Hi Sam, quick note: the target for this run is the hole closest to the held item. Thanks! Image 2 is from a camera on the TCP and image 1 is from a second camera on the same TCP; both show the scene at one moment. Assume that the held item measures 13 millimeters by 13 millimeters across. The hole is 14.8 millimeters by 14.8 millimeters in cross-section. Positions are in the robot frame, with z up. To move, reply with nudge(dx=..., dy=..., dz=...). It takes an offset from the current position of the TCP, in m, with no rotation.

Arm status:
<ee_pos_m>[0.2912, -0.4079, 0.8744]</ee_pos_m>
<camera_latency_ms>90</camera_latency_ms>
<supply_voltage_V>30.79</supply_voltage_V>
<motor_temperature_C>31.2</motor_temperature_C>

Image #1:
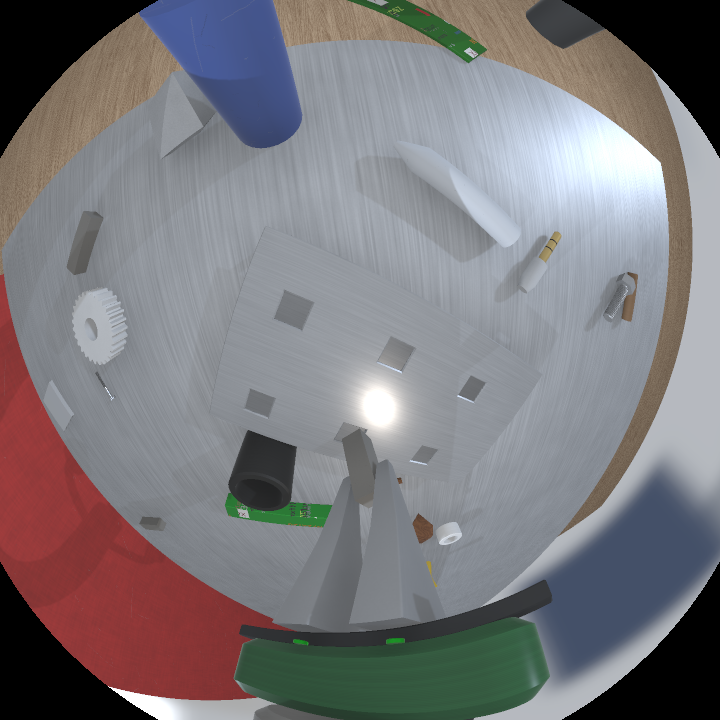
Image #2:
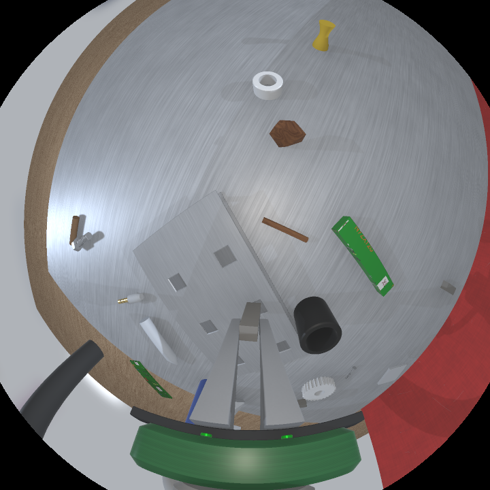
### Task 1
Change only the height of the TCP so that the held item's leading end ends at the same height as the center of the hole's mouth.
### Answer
nudge(dx=0.0000, dy=0.0000, dz=-0.0036)
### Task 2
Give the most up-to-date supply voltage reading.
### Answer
30.79 V
